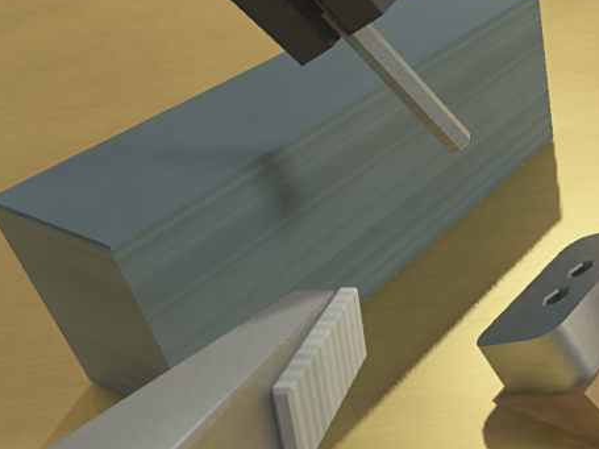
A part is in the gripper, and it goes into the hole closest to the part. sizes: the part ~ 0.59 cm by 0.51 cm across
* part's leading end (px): (461, 144)
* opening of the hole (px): (556, 295)
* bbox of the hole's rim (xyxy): [544, 287, 567, 304]
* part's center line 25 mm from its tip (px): (377, 53)
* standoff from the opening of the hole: 39.5 mm
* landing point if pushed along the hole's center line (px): (553, 296)

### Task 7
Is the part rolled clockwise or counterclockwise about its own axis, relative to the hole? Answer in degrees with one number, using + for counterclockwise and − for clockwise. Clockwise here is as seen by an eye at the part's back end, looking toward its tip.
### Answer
2

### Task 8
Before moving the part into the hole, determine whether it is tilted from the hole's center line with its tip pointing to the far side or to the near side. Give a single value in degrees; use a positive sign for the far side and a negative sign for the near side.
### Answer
13

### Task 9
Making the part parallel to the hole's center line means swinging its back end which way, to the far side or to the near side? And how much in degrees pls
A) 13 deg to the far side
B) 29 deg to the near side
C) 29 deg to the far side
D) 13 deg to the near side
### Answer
A
